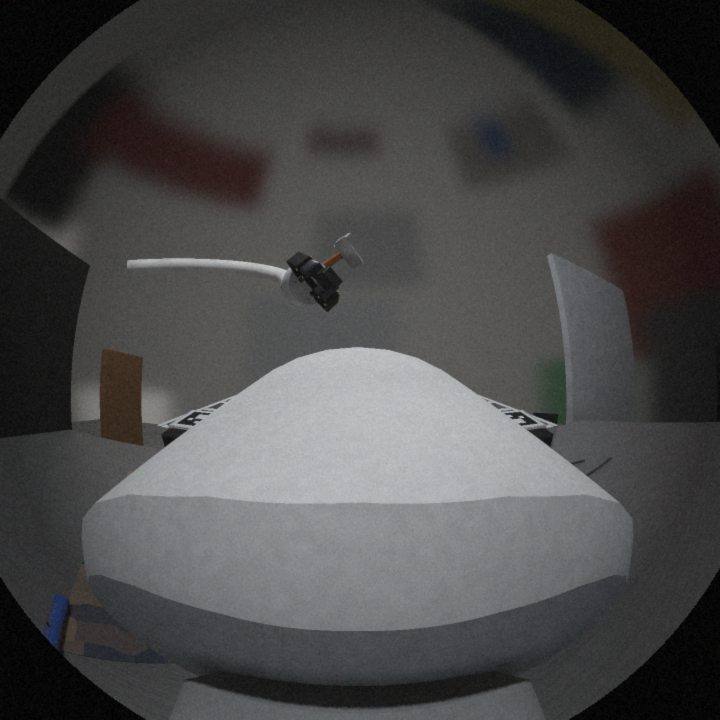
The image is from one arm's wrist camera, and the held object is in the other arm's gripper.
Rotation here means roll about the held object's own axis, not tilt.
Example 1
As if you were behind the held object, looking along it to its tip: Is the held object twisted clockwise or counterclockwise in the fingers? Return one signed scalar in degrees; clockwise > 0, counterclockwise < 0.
4
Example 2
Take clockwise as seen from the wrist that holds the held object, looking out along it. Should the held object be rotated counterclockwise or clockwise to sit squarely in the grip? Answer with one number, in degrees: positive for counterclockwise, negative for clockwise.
4
